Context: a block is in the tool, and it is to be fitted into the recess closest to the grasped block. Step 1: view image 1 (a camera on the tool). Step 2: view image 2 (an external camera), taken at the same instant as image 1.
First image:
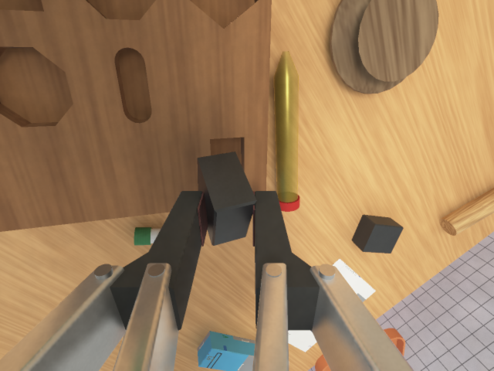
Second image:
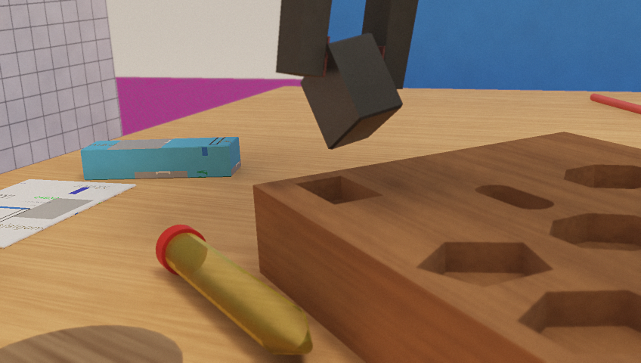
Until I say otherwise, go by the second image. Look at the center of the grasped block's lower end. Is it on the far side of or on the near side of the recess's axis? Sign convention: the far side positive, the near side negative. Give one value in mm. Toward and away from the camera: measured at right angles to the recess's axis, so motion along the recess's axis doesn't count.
+1
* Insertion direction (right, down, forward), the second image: [0.06, 0.97, 0.25]
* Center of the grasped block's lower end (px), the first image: (214, 175)
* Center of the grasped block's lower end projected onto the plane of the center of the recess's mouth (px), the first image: (210, 161)
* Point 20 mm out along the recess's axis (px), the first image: (234, 180)
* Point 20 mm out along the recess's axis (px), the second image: (334, 135)
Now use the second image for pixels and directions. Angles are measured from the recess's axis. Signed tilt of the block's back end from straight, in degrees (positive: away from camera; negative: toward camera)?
+24°
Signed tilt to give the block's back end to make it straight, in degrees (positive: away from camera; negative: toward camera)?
-24°
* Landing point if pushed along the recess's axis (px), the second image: (367, 187)
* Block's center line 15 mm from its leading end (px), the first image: (223, 199)
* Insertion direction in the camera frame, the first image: [-0.25, -0.39, 0.89]
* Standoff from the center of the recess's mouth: 22 mm
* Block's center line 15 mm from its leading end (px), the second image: (348, 92)
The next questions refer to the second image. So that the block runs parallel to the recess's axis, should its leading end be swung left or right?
Left
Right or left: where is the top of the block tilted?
left
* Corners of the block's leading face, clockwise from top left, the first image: (198, 157), (232, 151), (227, 190), (199, 196)
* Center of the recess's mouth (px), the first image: (228, 166)
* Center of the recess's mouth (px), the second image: (337, 189)
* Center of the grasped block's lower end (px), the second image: (365, 129)
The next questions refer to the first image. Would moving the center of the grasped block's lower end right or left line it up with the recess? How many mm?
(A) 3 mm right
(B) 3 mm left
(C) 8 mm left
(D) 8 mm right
D
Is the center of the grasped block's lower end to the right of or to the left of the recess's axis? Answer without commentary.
Left
